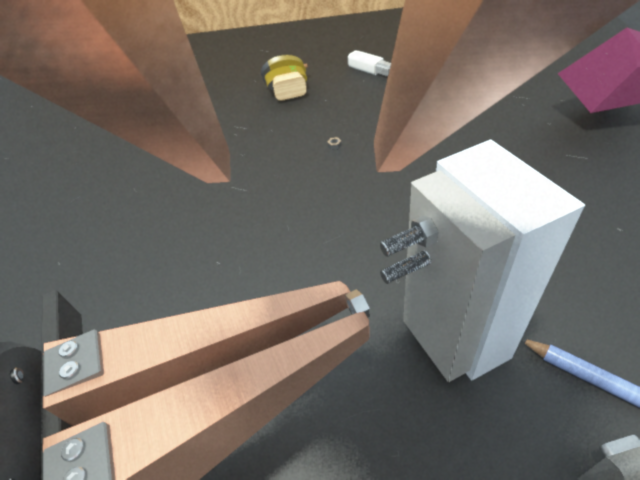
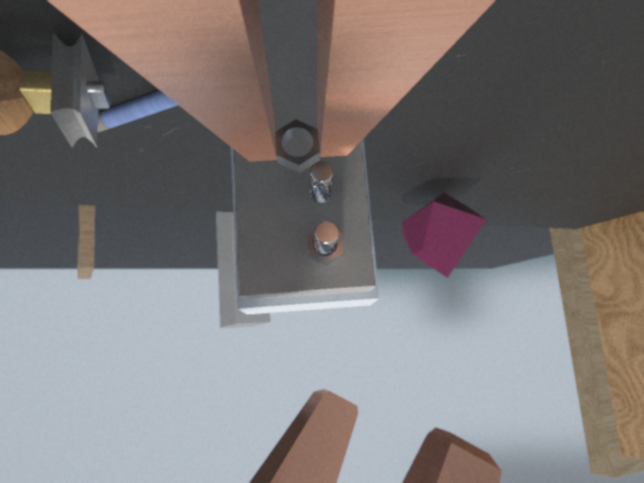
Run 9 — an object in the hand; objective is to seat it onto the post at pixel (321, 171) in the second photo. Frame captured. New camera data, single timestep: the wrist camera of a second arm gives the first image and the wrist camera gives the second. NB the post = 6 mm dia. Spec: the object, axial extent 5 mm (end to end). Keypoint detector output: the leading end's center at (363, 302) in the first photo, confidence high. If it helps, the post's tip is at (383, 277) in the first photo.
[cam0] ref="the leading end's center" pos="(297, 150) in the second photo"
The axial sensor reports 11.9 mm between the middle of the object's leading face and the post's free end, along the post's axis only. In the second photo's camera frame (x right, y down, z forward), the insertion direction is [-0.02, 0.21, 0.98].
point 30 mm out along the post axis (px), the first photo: (312, 310)
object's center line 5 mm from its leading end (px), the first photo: (351, 308)
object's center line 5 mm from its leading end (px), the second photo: (297, 142)
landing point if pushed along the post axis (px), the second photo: (299, 168)
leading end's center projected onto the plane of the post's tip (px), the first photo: (391, 289)

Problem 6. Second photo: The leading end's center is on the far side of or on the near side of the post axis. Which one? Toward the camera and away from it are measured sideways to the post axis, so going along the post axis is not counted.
far side

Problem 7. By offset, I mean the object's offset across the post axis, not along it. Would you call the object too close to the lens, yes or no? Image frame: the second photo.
No

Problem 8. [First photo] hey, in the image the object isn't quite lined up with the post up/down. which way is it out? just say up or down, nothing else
down

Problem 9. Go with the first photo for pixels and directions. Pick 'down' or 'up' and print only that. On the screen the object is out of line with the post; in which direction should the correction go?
up

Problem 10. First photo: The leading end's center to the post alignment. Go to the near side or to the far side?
far side

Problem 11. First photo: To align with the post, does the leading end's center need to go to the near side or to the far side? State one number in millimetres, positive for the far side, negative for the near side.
2.2
